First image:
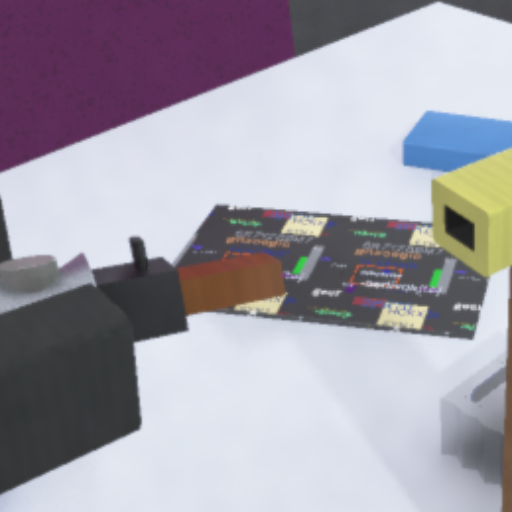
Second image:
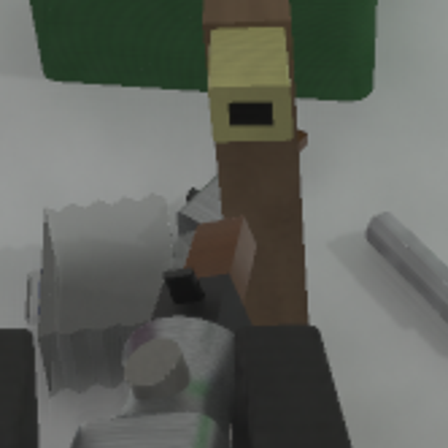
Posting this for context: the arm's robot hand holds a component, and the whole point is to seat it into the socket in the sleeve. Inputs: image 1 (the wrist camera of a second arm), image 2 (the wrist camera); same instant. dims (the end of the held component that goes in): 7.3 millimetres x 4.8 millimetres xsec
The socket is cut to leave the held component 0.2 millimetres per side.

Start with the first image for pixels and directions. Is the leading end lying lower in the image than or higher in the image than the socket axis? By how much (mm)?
4.4 mm higher
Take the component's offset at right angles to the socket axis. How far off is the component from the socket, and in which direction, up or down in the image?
4.4 mm up
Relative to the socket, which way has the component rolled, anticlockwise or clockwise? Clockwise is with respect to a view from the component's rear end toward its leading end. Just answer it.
Anticlockwise
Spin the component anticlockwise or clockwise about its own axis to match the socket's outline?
Clockwise
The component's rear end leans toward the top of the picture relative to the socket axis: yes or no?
Yes
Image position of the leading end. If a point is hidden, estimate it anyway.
x=275, y=273
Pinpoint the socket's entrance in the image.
x=459, y=228
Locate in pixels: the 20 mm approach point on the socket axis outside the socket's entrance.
x=352, y=274
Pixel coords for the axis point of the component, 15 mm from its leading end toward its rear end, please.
x=168, y=294
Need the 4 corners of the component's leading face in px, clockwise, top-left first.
x=264, y=251, x=281, y=261, x=286, y=295, x=269, y=284
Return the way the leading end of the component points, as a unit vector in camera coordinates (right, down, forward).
[0.87, -0.23, 0.43]
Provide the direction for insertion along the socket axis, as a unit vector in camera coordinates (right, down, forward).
[0.79, -0.40, 0.47]
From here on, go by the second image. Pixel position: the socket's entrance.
x=250, y=114
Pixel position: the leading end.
x=227, y=233
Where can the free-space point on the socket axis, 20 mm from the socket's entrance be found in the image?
x=253, y=196
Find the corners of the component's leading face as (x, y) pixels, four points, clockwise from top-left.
x=197, y=223, x=244, y=214, x=257, y=243, x=210, y=251
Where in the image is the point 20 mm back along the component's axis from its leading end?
x=198, y=340
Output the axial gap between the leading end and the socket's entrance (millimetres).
30.3
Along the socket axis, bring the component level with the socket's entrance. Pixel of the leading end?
x=228, y=101
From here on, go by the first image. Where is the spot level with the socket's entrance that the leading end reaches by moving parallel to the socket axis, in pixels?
x=444, y=203
